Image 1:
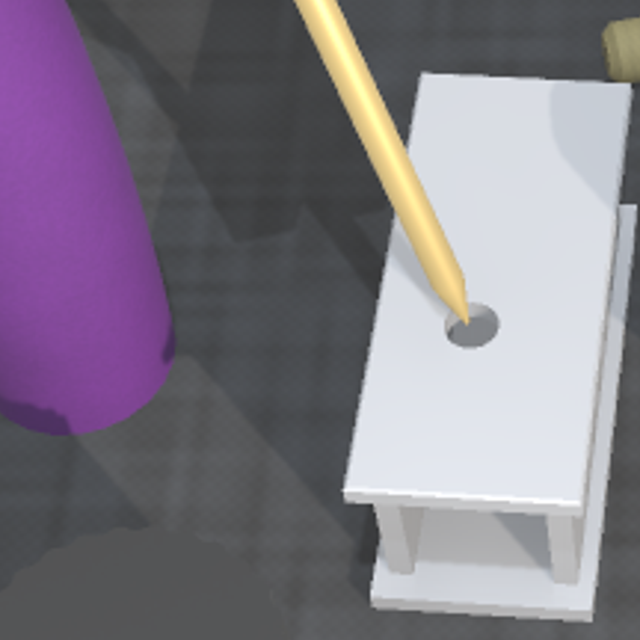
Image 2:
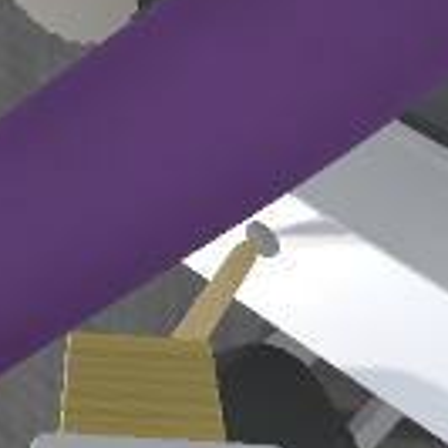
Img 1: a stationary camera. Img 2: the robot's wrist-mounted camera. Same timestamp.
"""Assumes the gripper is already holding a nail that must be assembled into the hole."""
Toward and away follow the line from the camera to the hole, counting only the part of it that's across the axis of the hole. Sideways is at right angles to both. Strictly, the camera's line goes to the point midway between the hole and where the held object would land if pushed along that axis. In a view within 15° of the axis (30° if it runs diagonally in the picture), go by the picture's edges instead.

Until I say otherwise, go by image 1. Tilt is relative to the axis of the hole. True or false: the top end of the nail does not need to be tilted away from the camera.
True

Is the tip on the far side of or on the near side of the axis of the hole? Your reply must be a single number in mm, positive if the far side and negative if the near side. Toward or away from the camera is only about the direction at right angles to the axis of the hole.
-0.6
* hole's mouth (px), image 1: (471, 325)
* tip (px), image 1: (467, 322)
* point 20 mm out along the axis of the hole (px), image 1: (456, 223)
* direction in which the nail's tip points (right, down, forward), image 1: [0.32, 0.77, 0.55]
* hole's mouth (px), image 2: (262, 239)
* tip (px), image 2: (253, 240)
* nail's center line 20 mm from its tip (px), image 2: (221, 288)
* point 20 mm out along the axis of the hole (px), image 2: (183, 303)
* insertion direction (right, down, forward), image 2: [0.65, -0.38, 0.66]
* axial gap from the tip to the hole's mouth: 1.4 mm
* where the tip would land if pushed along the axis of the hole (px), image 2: (259, 236)
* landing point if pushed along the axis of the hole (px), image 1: (468, 329)
